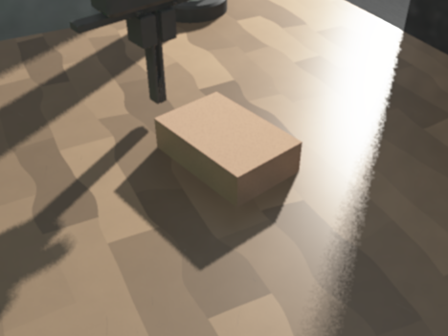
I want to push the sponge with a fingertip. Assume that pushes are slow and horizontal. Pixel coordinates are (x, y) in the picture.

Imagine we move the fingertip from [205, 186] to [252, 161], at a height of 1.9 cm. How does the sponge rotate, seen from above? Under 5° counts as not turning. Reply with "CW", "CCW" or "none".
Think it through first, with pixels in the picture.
In the picture, it goes mostly right.
The center of mass is at [225, 144]. Projected to the push's height, it's at [225, 139].
The push's line passes below the center of mass.
Pushing right, below the center of mass, turns it counterclockwise.
Answer: CCW
